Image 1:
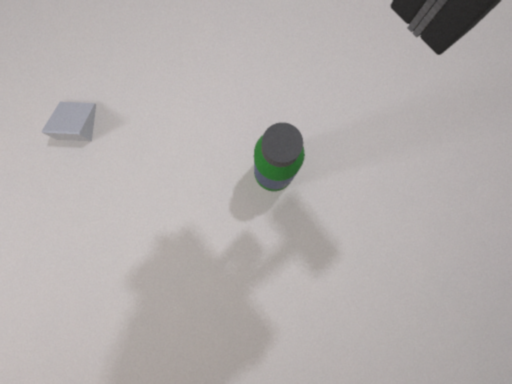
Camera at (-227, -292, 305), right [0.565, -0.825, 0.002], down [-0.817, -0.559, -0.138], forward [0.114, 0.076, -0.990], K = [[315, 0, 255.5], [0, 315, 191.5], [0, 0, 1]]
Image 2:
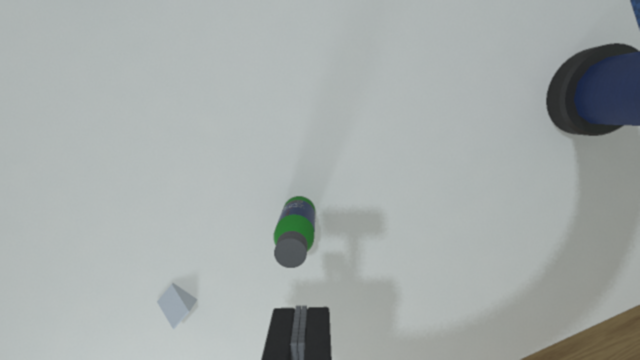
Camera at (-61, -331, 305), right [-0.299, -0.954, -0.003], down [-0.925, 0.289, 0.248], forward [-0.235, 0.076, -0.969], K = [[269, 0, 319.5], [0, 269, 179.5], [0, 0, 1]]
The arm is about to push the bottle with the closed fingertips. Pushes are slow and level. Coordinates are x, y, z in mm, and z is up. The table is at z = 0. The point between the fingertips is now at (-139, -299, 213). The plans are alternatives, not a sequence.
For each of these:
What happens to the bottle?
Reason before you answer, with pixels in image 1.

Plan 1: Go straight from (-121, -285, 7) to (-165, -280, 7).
Center of mass: (277, 161)
Path: (310, 141) to (281, 174)
The push is 7 mm up, and the edge of the base is 20 mm past the center of mass.
Tipping takes table friction over about 2.9, and most tables have less.
Answer: It slides along, and stays upright.

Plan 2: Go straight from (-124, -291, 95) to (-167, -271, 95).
Center of mass: (277, 161)
Path: (338, 112) to (279, 145)
The push is 95 mm up, and the edge of the base is 20 mm past the center of mass.
Tipping takes table friction over about 0.2, and most tables have more.
Answer: It starts to tip over.

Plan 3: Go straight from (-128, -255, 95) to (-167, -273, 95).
Center of mass: (277, 161)
Path: (291, 89) to (281, 146)
The push is 95 mm up, and the edge of the base is 20 mm past the center of mass.
Tipping takes table friction over about 0.2, and most tables have more.
Answer: It starts to tip over.

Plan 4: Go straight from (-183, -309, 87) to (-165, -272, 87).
Center of mass: (277, 161)
Path: (311, 196) to (280, 146)
The push is 87 mm up, and the edge of the base is 20 mm past the center of mass.
Tipping takes table friction over about 0.2, and most tables have more.
Answer: It starts to tip over.

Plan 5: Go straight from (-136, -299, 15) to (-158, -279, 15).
Center of mass: (277, 161)
Path: (315, 159) to (284, 166)
The push is 15 mm up, and the edge of the base is 20 mm past the center of mass.
Tipping takes table friction over about 1.3, and most tables have less.
Answer: It slides along, and stays upright.
